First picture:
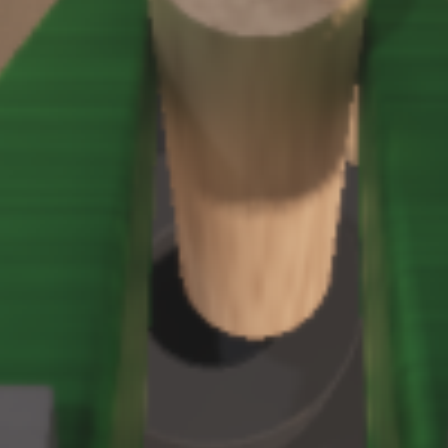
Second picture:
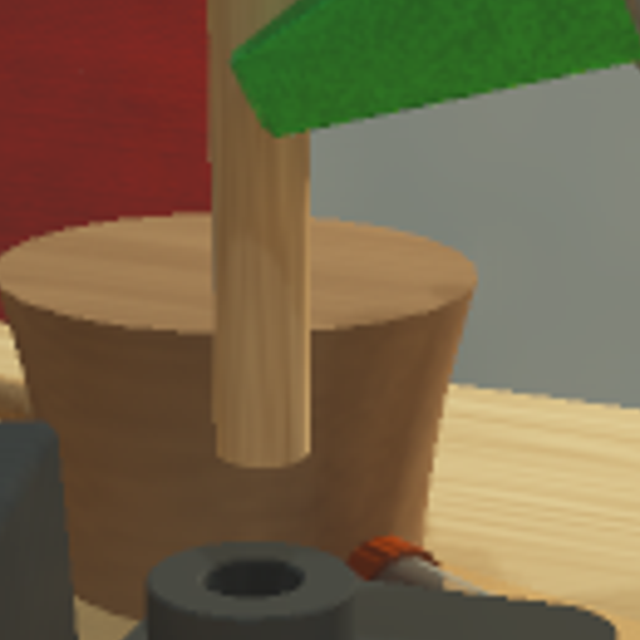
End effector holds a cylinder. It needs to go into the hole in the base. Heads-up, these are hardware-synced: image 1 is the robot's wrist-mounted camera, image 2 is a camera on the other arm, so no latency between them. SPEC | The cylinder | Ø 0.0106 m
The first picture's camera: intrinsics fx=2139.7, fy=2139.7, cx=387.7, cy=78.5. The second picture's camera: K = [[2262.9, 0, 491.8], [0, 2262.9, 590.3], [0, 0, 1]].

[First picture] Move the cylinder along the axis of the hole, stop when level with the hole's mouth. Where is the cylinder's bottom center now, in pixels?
[238, 311]
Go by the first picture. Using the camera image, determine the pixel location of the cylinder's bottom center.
[256, 264]
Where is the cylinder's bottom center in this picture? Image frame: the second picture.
[263, 448]
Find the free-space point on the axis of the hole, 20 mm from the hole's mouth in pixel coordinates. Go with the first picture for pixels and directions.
[232, 221]
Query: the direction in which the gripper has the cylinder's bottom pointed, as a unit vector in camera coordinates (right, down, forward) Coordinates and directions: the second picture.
[-0.04, 0.89, 0.46]
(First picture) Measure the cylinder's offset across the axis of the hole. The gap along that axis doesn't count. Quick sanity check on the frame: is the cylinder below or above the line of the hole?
Below
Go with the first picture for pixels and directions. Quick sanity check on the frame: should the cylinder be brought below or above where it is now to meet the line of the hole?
Above
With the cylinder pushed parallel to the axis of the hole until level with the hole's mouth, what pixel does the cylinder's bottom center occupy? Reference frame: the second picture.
[263, 569]
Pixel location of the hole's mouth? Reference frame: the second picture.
[252, 577]
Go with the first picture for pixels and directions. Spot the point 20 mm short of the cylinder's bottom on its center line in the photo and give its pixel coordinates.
[256, 180]
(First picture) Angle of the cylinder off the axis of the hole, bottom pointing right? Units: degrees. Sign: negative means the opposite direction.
5.2
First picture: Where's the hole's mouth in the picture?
[211, 290]
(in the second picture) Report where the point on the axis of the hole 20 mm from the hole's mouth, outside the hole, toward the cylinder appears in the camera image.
[250, 409]
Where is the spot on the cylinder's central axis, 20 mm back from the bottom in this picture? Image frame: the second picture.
[261, 280]
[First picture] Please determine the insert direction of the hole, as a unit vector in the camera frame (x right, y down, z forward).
[-0.15, 0.33, 0.93]
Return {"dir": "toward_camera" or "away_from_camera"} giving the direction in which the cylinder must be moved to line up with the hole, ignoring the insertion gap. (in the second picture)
{"dir": "toward_camera"}
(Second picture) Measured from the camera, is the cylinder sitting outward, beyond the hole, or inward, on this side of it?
Outward
